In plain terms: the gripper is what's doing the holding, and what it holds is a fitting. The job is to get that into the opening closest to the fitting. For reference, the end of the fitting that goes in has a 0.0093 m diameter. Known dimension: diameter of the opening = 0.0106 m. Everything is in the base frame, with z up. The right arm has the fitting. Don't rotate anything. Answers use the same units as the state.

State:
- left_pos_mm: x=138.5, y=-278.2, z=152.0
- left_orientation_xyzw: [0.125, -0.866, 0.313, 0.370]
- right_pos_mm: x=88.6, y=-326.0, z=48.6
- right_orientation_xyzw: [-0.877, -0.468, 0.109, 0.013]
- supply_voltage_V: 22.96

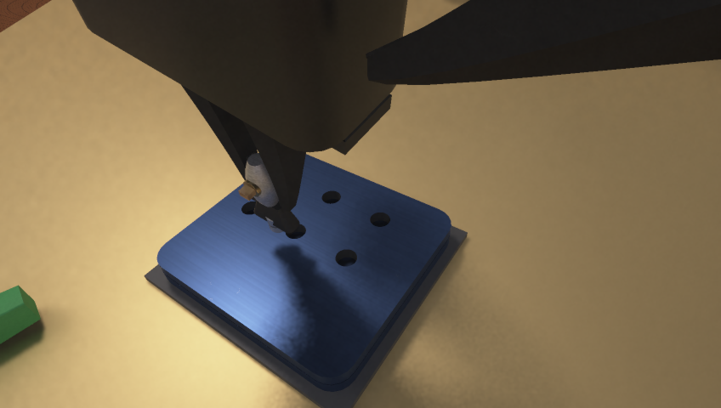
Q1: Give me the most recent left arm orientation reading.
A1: [0.125, -0.866, 0.313, 0.370]
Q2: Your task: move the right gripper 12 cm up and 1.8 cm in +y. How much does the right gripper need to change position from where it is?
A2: x=0.0, y=18.0, z=120.0
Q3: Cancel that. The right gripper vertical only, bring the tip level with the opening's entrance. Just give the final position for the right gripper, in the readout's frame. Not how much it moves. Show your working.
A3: Now at x=88.6, y=-326.0, z=48.6
Move by x=0.0, y=0.0, z=-12.2
x: 88.6 + 0.0 = 88.6
y: -326.0 + 0.0 = -326.0
z: 48.6 - 12.2 = 36.4
=> x=88.6, y=-326.0, z=36.4
